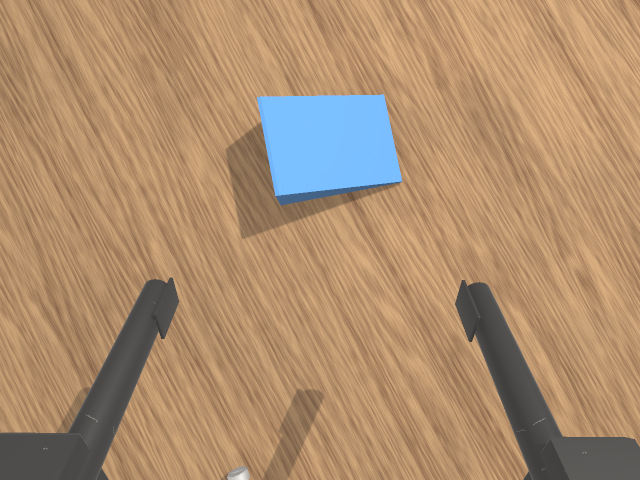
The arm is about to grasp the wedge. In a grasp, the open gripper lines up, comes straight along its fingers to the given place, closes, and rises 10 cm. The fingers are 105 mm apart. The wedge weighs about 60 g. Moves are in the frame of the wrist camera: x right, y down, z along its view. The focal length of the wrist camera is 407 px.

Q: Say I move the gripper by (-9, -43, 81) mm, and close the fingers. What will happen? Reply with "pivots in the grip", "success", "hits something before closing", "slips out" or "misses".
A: slips out

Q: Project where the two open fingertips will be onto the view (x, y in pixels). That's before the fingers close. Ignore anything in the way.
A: (211, 196) and (395, 198)

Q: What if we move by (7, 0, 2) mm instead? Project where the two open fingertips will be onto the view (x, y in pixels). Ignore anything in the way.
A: (197, 288) and (475, 291)

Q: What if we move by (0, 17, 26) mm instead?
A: (197, 321) and (437, 323)
